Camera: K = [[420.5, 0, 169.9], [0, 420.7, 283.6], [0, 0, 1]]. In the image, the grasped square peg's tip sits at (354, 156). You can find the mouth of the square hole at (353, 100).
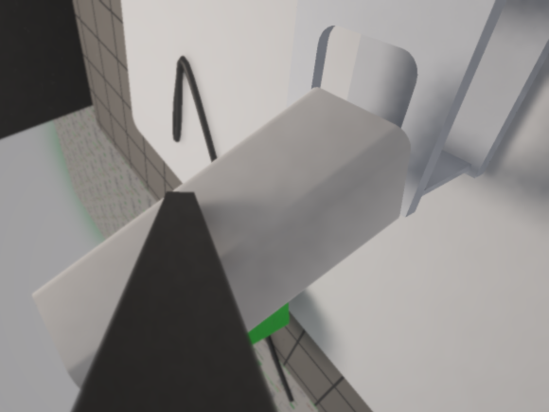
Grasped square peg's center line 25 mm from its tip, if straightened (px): (294, 185)

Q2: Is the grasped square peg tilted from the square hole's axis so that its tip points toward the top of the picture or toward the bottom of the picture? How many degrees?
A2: Up, 11 degrees

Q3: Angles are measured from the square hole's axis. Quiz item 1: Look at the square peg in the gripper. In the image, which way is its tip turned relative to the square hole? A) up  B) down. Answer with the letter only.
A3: A
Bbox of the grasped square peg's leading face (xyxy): [308, 82, 413, 226]
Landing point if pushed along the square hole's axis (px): (413, 127)

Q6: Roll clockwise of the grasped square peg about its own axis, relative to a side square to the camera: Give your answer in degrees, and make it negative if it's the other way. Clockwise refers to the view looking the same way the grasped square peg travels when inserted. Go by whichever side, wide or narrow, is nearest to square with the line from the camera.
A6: -36
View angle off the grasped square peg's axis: 60 degrees
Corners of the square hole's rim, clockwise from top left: (321, 20), (425, 56), (384, 177), (304, 130)

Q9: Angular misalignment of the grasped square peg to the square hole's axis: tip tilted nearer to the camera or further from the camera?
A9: Nearer

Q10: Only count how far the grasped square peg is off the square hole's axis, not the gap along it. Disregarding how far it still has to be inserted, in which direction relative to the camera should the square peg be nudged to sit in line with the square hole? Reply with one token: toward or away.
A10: away

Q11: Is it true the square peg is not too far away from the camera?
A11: Yes
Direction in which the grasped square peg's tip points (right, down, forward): [0.80, -0.60, 0.04]
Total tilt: 15 degrees
